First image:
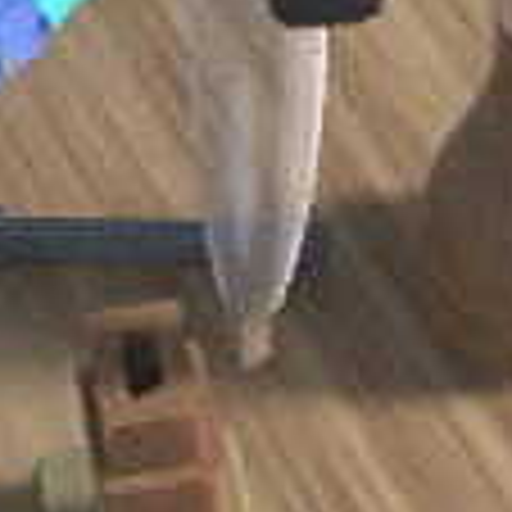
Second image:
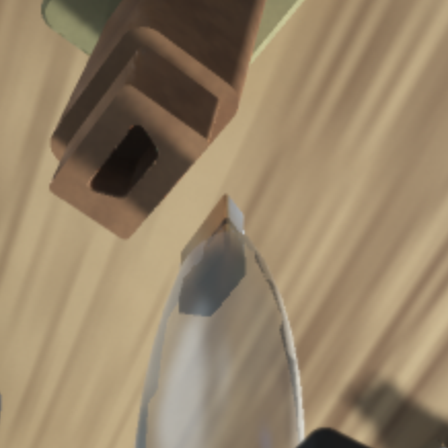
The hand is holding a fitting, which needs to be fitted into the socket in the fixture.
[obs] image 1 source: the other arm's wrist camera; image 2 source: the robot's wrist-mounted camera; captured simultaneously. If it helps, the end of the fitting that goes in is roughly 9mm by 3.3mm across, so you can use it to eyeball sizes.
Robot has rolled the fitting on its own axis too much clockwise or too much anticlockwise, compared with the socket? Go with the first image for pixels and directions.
anticlockwise
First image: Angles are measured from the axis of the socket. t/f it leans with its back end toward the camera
false
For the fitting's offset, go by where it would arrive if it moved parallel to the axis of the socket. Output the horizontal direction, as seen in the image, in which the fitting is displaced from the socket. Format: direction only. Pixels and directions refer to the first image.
right
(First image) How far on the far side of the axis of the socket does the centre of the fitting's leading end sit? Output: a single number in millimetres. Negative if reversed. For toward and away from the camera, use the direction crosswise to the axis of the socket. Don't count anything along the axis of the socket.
1.0
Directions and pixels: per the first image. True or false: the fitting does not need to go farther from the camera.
True
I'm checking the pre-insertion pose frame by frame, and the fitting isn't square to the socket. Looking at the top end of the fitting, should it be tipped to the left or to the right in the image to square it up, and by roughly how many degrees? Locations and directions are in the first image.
To the left, about 5°
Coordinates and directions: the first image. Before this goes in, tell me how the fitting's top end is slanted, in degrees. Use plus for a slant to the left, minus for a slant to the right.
-5°
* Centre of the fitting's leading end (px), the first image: [247, 340]
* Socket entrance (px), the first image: [141, 362]
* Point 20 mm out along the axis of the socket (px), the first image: [120, 224]
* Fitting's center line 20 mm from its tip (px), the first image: [253, 183]
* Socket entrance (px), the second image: [126, 166]
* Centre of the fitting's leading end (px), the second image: [214, 229]
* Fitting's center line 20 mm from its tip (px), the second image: [215, 347]
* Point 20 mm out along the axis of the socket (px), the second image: [82, 282]
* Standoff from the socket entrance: 0.6 mm
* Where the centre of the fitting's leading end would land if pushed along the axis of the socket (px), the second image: [215, 226]
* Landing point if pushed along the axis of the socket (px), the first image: [247, 344]
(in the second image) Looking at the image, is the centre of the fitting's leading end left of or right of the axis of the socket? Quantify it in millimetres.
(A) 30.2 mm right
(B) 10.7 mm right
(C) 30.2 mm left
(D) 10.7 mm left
B
